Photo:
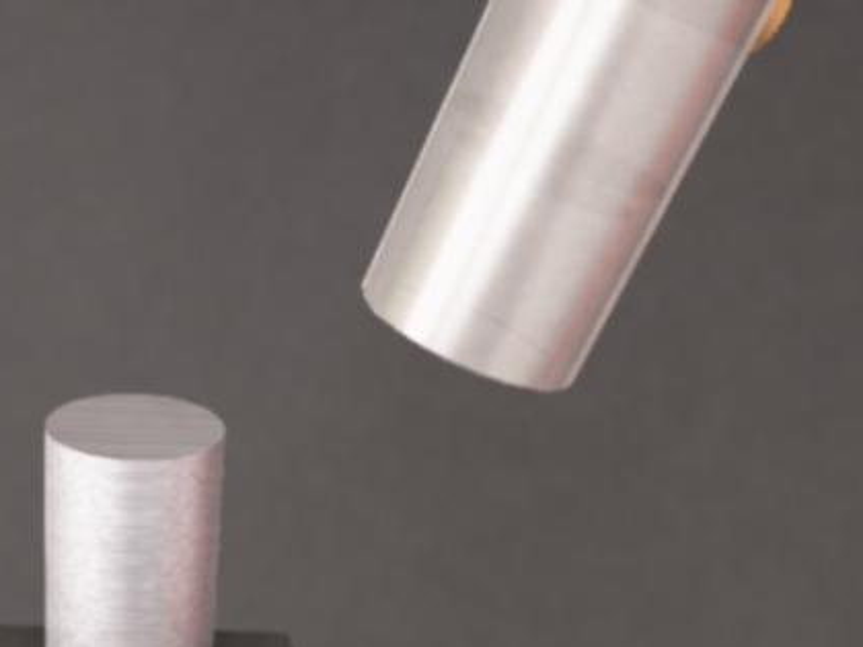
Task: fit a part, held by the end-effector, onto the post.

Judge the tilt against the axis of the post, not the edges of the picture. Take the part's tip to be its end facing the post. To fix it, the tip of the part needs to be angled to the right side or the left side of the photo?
It needs to be angled to the right side.
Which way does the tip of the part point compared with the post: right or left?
Left
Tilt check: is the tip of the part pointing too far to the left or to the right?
left
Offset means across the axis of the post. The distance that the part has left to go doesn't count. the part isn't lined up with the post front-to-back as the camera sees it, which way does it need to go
forward, toward the camera
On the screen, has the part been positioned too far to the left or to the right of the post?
It has been positioned too far to the right.
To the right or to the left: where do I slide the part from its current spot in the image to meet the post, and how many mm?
To the left, 23.2 mm
